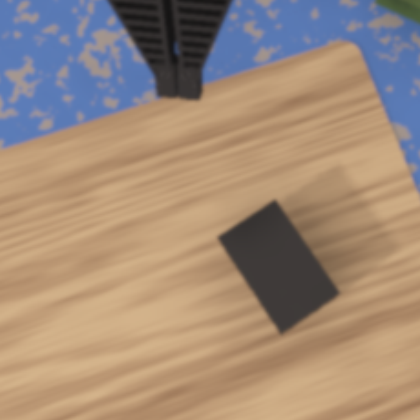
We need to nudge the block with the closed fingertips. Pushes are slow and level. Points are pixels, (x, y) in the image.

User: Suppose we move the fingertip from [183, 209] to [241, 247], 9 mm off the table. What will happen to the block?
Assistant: It slides along with almost no turn.
